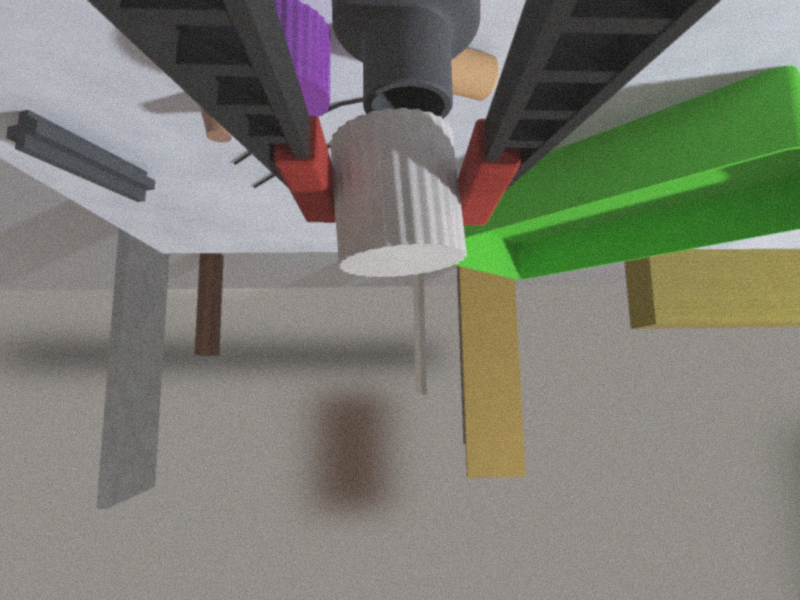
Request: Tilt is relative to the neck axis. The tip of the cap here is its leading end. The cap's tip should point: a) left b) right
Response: b
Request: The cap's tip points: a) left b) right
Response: a
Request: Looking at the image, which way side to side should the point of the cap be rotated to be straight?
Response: Right
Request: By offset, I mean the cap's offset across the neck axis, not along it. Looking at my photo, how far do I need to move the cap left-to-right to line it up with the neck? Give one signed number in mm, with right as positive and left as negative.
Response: +3.8 mm
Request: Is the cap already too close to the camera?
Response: Yes
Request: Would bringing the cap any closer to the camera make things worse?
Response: Yes
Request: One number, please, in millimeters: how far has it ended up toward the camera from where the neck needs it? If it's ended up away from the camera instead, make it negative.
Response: +1.6 mm
